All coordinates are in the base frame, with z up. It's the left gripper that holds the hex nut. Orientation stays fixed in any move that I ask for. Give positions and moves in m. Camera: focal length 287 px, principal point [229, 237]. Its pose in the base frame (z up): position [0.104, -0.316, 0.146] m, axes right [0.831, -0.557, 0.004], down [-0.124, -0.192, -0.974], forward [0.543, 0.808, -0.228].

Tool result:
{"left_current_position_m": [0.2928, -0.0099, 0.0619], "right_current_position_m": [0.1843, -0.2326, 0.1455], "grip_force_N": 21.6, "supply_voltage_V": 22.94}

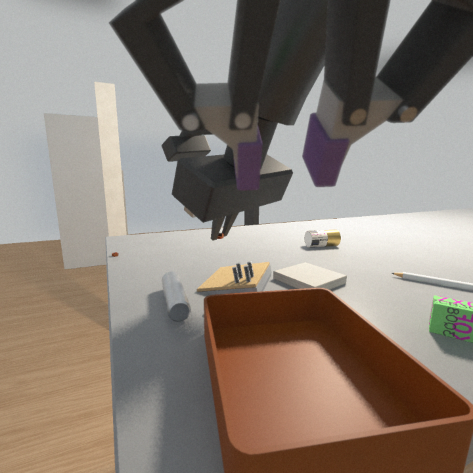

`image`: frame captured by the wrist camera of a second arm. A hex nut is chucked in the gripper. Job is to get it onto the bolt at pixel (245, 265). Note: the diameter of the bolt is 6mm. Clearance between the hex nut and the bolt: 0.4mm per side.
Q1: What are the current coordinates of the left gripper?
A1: [0.2928, -0.0099, 0.0619]

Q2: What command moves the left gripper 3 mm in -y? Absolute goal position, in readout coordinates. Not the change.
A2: [0.2928, -0.0129, 0.0619]
